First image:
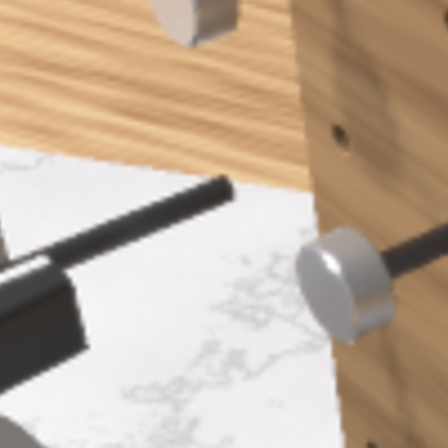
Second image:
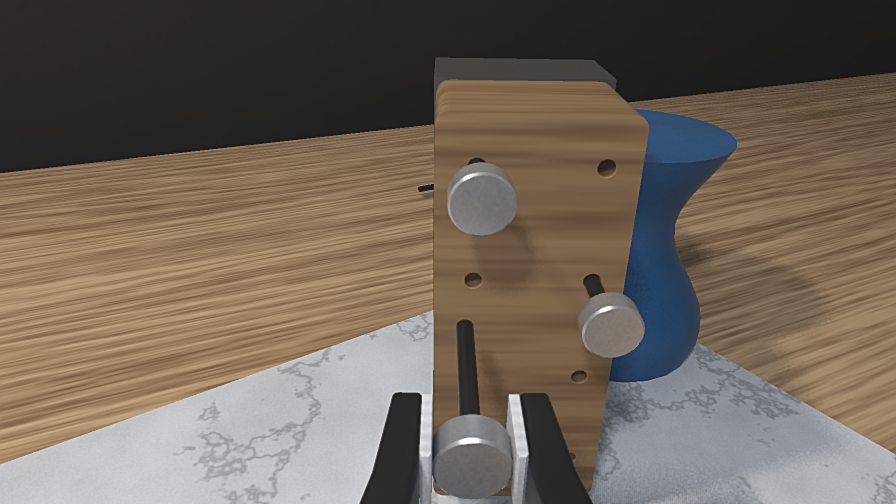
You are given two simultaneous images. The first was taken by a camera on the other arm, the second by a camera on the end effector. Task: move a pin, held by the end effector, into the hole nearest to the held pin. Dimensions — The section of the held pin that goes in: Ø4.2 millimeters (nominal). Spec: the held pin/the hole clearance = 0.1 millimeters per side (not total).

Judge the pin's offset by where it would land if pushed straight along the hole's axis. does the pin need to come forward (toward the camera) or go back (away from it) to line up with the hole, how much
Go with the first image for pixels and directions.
forward, 3.5 mm
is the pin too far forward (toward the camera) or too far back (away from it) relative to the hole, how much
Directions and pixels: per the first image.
too far back, 3.5 mm
